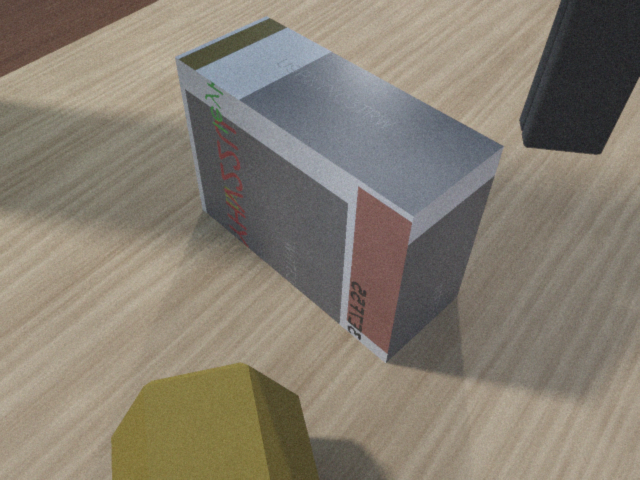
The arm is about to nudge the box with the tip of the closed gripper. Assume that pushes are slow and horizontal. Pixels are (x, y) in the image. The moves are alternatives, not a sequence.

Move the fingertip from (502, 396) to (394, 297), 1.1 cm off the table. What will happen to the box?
It slides along with almost no turn.

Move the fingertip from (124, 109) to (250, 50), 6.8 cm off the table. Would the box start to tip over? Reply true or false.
false

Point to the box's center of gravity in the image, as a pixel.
(324, 183)

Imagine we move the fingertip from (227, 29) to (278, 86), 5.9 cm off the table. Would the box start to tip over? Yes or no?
No

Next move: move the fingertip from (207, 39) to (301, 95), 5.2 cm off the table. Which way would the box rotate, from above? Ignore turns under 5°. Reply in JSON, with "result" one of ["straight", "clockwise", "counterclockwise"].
{"result": "clockwise"}
